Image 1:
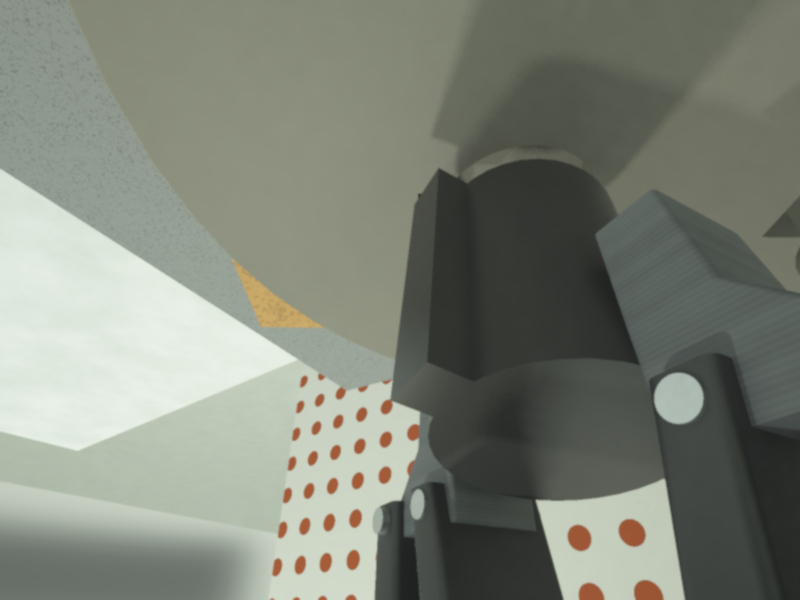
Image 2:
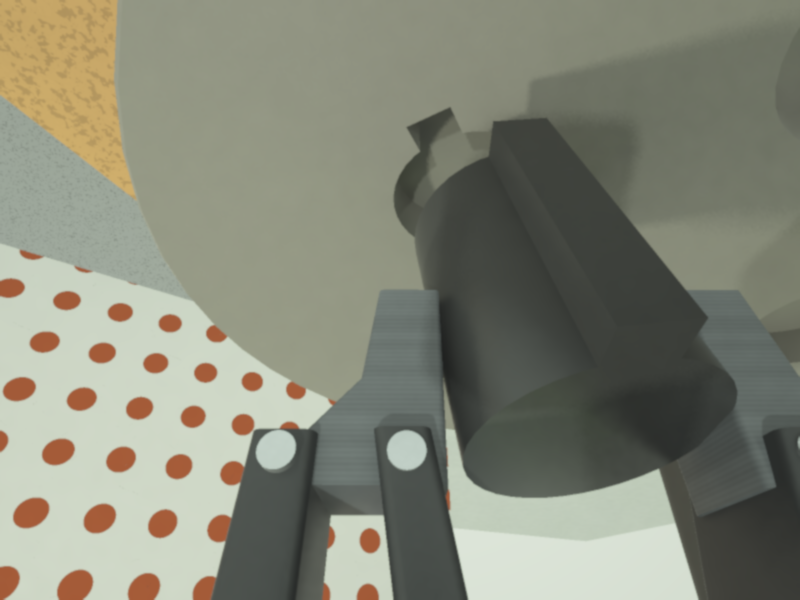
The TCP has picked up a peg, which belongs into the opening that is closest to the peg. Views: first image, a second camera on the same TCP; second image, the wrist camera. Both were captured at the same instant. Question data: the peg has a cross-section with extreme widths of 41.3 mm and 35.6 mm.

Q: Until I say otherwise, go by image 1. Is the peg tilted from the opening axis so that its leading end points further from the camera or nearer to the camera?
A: Further
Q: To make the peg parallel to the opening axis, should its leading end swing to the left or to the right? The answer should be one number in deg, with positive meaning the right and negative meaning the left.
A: -1
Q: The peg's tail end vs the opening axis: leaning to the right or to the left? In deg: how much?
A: Left, 1 degree
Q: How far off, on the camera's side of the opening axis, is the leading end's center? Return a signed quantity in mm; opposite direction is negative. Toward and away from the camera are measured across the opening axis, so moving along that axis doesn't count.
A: 6.2
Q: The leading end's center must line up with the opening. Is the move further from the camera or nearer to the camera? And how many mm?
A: Further, 6.2 mm
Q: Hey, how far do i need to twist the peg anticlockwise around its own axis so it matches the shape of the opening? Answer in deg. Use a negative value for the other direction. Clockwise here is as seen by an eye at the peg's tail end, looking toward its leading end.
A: 27
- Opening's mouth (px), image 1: (516, 210)
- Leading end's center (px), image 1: (523, 239)
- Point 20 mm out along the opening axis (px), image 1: (530, 275)
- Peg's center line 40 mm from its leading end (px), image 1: (553, 402)
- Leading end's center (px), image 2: (500, 232)
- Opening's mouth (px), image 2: (470, 199)
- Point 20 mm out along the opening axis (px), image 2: (478, 265)
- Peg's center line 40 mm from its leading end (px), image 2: (575, 399)
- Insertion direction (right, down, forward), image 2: [0.01, -0.81, 0.59]
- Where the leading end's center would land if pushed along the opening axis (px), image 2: (492, 184)
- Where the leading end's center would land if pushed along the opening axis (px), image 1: (513, 190)
